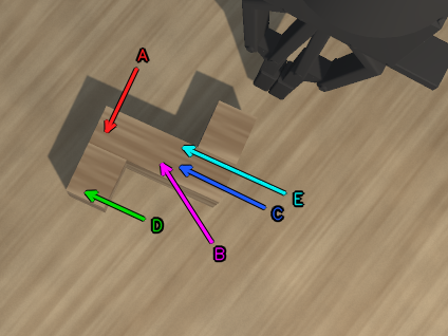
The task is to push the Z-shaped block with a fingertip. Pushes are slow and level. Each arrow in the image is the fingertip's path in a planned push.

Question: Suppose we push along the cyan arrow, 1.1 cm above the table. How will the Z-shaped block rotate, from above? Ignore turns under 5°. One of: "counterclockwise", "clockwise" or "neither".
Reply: counterclockwise
